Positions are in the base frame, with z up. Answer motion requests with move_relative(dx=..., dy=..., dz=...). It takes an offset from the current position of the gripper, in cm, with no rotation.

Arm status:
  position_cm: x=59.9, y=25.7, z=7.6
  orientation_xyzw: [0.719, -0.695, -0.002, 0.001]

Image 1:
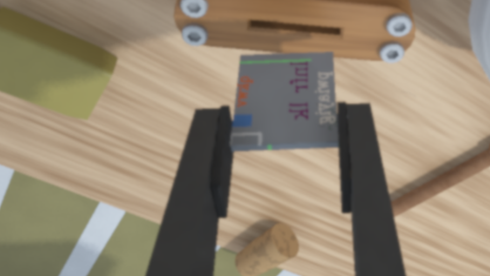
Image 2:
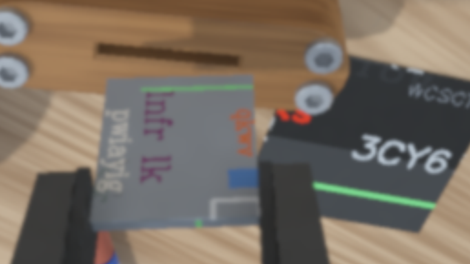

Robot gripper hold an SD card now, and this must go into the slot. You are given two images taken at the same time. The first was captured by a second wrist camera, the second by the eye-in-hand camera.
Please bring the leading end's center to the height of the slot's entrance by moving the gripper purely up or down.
move_relative(dx=0.0, dy=0.0, dz=-0.9)
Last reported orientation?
[0.719, -0.695, -0.002, 0.001]
